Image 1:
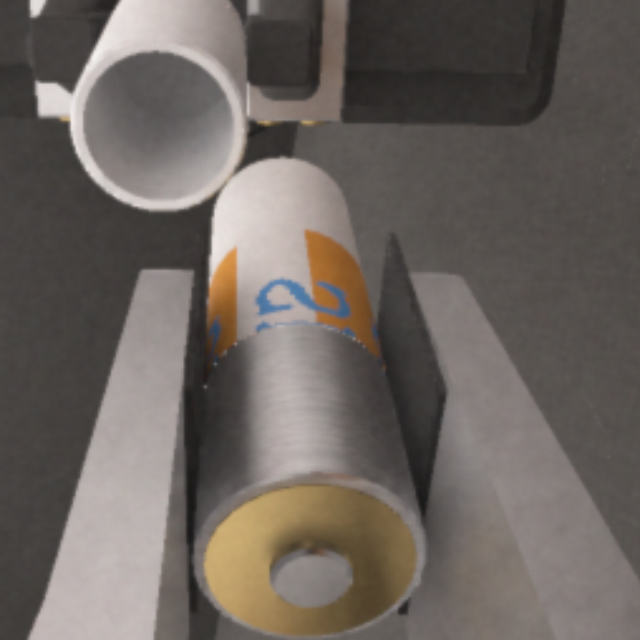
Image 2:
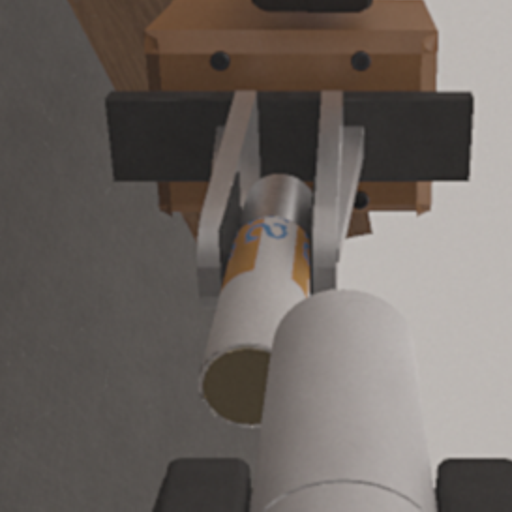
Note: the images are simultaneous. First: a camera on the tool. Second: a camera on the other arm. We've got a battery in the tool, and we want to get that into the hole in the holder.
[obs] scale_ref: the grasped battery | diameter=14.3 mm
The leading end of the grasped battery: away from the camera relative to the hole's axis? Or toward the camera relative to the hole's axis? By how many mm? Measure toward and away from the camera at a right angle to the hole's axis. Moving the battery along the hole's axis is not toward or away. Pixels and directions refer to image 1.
8.3 mm away
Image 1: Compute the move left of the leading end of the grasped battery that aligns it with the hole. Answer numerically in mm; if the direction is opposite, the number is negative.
13.1
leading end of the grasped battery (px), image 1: (280, 221)
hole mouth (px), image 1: (158, 129)
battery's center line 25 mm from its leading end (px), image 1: (291, 347)
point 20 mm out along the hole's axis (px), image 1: (141, 208)
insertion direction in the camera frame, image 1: [0.00, -0.57, 0.82]
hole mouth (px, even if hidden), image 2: (343, 347)
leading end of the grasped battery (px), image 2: (249, 387)
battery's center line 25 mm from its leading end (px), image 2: (267, 278)
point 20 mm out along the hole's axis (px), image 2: (343, 259)
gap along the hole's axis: 2.6 mm
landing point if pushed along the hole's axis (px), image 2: (247, 402)
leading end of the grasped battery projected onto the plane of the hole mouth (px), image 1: (279, 211)
